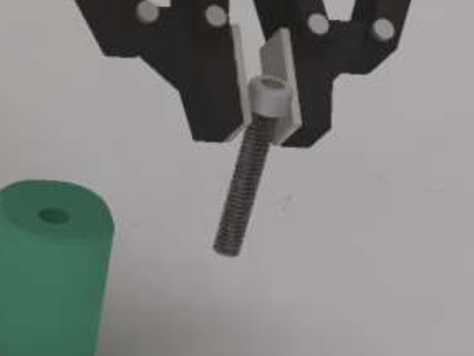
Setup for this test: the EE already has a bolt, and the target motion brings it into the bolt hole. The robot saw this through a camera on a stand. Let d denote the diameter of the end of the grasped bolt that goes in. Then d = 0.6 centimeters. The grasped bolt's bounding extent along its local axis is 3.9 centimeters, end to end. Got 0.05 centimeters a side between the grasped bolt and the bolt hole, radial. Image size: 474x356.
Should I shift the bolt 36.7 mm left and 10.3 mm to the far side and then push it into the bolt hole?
No. Swing the bolt's rear end 5.2° left and 2.3° to the near side, pivoting on its tip. Then make that move, and slide it straight in.
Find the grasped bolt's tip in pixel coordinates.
(225, 251)
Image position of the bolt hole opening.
(53, 216)
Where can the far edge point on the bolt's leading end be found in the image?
(226, 245)
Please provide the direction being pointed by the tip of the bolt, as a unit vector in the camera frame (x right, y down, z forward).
[-0.18, 0.88, 0.43]
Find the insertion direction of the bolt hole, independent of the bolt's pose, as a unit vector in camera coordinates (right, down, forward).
[-0.09, 0.89, 0.46]
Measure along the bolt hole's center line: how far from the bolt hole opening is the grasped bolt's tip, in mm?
3.6 mm
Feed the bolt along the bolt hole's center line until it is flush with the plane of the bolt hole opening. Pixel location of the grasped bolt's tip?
(223, 266)
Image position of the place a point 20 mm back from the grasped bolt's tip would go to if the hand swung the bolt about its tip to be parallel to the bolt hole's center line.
(240, 166)
